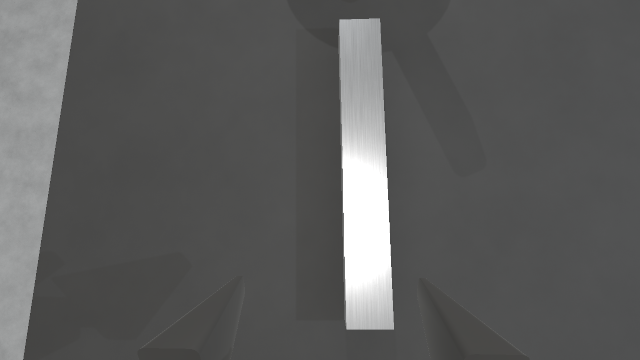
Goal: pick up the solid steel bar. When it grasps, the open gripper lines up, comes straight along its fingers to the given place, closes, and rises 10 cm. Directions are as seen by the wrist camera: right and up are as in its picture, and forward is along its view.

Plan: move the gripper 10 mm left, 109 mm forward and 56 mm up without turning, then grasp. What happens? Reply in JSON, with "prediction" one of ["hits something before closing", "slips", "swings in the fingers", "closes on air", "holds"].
{"prediction": "hits something before closing"}

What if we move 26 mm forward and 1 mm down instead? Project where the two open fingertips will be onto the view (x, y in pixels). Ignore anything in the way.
(255, 270) and (402, 271)

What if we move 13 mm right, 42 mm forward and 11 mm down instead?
(284, 280) and (419, 282)

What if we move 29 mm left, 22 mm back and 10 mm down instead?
(154, 327) and (356, 330)

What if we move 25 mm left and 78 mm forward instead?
(232, 248) and (346, 249)

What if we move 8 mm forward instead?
(248, 278) and (412, 280)

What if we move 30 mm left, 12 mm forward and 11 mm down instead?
(187, 297) and (346, 300)

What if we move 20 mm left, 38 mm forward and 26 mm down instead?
(223, 309) and (361, 311)
